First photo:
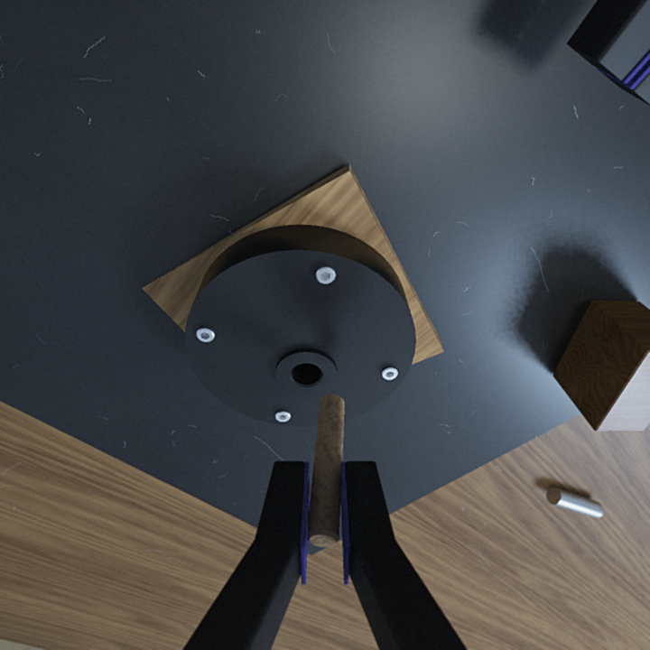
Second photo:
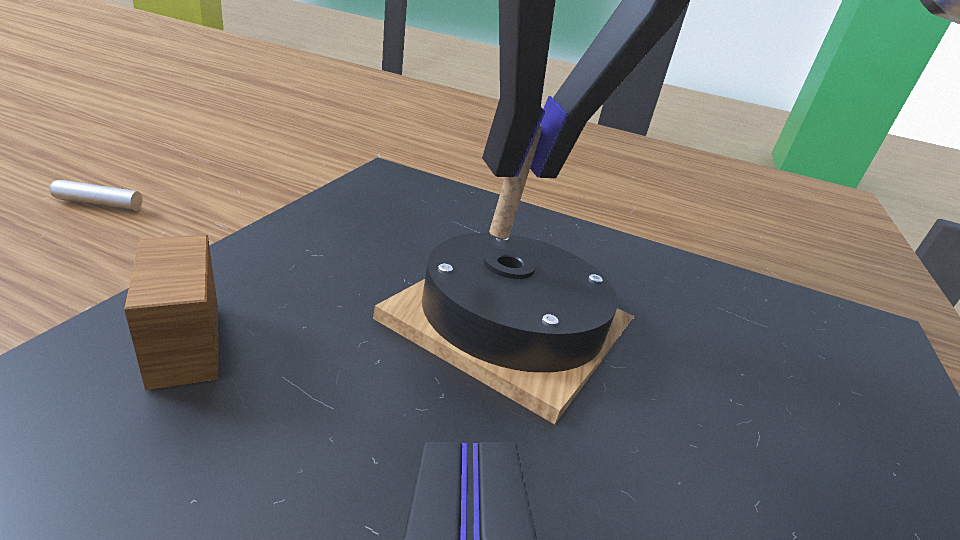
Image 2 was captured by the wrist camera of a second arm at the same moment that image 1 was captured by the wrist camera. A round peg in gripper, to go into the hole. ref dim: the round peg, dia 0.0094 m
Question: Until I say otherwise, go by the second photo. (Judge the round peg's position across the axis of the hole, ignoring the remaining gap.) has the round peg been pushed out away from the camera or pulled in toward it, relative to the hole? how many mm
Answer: pulled in toward the camera, 6.1 mm

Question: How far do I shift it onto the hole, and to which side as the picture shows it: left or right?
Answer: 7.9 mm to the right

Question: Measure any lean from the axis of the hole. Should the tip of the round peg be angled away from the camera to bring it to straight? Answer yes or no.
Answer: yes

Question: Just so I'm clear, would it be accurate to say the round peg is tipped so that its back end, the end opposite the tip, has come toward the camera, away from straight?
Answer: No

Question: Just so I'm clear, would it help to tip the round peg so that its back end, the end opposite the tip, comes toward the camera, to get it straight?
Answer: Yes

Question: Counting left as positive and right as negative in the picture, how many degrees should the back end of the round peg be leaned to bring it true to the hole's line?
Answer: 3.2°

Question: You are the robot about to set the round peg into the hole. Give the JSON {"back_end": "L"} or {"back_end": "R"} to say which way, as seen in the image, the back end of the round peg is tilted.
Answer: {"back_end": "R"}
